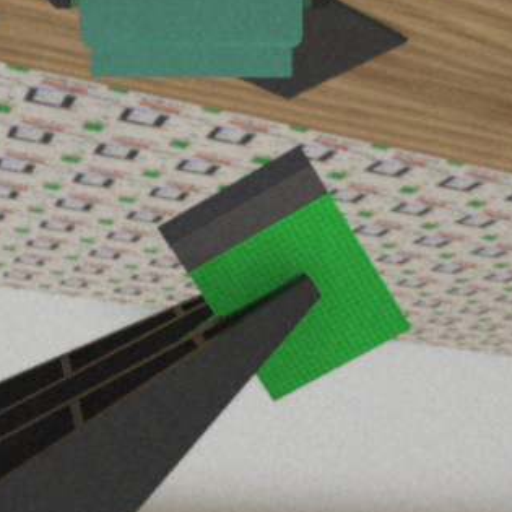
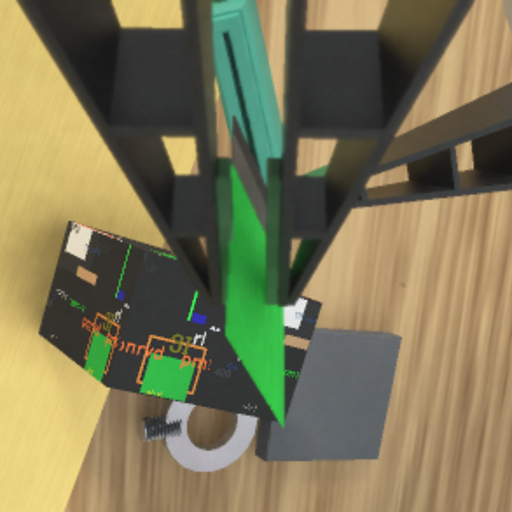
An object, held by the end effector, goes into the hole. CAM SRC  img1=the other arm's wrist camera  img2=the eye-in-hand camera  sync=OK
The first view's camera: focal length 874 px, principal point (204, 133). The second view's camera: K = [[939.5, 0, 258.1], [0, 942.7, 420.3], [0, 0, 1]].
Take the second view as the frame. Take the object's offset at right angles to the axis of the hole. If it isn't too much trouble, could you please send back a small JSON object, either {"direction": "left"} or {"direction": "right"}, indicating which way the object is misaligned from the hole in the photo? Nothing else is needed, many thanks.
{"direction": "right"}
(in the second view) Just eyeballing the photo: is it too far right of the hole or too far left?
It's too far right.
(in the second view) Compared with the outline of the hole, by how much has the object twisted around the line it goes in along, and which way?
Anticlockwise, 3°.
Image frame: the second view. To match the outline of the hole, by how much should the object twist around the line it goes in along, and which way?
Clockwise, 3°.
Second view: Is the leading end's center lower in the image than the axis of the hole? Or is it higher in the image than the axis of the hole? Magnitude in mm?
5.5 mm lower
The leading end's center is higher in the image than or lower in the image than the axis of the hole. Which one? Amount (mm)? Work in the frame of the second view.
5.5 mm lower
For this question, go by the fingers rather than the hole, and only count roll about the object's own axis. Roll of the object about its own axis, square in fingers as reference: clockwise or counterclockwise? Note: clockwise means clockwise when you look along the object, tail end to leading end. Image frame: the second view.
counterclockwise
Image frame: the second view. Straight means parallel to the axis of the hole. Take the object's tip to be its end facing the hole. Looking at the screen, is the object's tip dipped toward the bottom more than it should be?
No
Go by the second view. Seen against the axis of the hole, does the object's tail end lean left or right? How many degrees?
1 deg right
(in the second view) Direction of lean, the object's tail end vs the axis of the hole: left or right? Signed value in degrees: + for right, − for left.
1
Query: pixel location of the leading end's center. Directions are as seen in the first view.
(227, 186)
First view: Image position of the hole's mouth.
(191, 75)
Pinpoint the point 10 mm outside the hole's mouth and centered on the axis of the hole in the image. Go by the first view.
(191, 133)
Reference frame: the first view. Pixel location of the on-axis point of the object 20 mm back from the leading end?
(286, 278)
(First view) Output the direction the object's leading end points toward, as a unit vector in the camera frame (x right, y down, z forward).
[-0.53, -0.82, -0.21]
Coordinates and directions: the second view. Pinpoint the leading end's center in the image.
(260, 176)
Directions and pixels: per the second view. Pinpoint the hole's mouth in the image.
(244, 117)
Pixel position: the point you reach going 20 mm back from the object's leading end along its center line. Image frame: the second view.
(259, 274)
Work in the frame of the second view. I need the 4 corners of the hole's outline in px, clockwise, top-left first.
(222, 34), (228, 33), (265, 193), (259, 194)
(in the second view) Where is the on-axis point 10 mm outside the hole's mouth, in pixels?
(241, 130)
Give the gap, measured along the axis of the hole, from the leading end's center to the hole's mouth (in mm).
18.9
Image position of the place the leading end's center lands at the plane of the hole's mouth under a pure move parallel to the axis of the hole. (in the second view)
(264, 147)
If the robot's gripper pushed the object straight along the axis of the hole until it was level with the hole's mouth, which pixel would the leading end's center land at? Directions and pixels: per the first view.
(227, 76)
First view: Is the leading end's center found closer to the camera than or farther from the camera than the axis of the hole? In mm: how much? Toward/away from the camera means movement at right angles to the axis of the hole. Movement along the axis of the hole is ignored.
2.4 mm closer
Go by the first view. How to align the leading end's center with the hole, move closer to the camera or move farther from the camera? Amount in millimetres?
2.4 mm farther
